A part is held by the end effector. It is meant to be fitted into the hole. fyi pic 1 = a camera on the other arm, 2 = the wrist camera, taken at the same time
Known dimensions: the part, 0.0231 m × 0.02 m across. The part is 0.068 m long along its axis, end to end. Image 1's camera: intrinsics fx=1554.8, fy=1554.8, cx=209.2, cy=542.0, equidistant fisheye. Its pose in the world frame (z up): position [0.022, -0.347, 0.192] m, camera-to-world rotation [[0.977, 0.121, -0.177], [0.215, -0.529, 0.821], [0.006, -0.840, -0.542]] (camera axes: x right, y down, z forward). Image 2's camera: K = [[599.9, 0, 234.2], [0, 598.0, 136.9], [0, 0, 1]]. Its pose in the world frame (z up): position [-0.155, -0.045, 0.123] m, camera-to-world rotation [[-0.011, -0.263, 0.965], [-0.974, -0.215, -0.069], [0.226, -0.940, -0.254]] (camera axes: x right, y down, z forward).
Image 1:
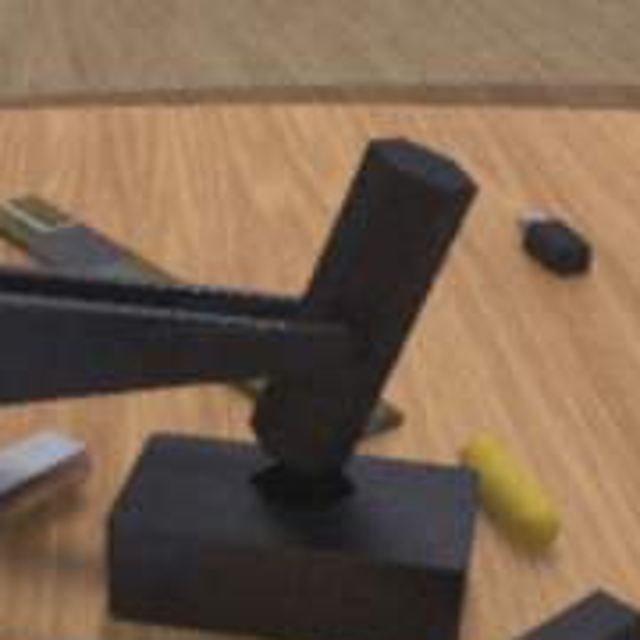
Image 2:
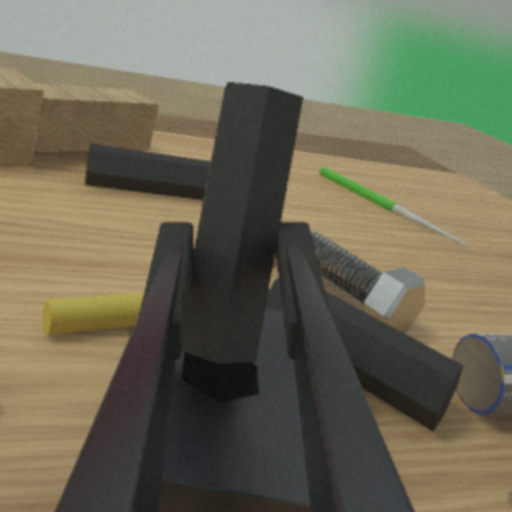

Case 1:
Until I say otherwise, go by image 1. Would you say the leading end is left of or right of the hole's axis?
left
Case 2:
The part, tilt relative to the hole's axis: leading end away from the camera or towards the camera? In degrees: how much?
1.4° away
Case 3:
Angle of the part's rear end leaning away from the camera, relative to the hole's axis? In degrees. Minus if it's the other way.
-1.4
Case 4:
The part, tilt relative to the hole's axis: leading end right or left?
left
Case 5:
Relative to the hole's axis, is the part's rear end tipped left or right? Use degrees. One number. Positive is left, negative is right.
-19.3
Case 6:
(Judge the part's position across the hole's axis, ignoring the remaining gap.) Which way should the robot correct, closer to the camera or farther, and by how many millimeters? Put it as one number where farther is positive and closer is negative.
-3 mm
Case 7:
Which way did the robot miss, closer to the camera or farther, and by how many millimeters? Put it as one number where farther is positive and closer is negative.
+3 mm
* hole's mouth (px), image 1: (302, 483)
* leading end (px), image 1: (297, 443)
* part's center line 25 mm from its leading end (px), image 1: (342, 346)
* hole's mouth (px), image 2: (220, 372)
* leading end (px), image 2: (215, 348)
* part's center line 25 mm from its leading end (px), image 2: (233, 252)
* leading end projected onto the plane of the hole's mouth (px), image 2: (208, 374)
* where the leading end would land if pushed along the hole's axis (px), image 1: (296, 475)
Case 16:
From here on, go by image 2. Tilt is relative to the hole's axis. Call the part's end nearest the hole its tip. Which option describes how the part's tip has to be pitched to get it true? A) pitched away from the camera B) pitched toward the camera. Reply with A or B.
A
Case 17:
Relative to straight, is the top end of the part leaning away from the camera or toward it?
It leans 19.0 degrees away from the camera.
